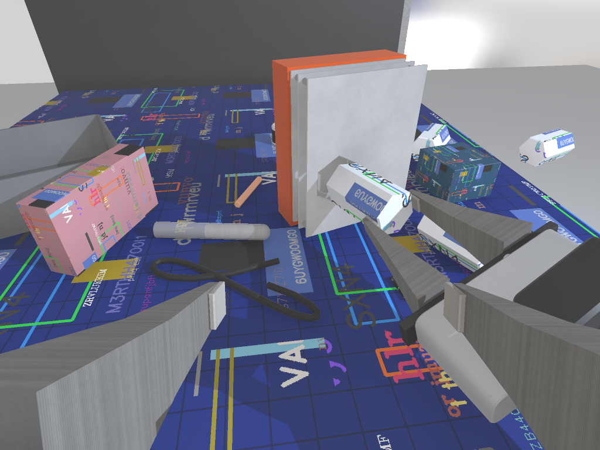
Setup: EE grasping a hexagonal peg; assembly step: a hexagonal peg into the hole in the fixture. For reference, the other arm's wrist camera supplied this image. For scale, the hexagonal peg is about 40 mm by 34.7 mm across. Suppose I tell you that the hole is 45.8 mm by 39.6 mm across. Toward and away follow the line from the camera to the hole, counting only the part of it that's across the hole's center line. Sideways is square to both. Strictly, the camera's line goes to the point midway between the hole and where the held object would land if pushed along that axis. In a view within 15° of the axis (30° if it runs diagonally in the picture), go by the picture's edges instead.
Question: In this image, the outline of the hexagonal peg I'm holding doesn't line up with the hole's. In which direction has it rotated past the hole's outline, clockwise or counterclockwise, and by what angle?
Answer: Counterclockwise, 19°.
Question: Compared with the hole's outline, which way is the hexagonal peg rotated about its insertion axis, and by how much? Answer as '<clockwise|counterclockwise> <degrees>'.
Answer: counterclockwise 19
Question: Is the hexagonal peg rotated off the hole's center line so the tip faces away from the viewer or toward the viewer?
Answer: Toward
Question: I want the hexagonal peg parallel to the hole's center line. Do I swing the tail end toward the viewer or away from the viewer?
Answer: Toward
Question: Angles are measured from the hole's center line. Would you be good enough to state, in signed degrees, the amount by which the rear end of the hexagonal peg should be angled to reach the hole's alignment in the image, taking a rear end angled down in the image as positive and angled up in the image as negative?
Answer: +5°
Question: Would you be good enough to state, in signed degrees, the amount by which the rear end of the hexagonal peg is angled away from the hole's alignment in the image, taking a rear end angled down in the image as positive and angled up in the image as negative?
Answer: -5°
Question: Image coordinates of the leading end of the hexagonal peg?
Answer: x=343, y=181
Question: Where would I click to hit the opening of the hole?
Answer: x=337, y=180
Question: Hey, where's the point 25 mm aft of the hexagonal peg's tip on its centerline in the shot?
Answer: x=361, y=193
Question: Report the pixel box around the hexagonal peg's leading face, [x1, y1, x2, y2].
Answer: [327, 164, 358, 199]
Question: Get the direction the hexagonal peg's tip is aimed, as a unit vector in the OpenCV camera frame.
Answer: [-0.54, -0.47, 0.70]
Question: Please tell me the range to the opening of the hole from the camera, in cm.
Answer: 33.4 cm
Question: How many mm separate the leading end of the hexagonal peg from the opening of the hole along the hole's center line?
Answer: 7 mm
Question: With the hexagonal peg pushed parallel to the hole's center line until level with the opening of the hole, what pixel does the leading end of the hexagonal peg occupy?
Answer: x=339, y=178
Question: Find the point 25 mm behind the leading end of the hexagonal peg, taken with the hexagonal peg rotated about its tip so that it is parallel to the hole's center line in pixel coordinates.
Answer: x=358, y=194
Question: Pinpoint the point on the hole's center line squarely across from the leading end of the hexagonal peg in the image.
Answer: x=341, y=183
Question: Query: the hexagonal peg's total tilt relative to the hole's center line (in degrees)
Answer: 7
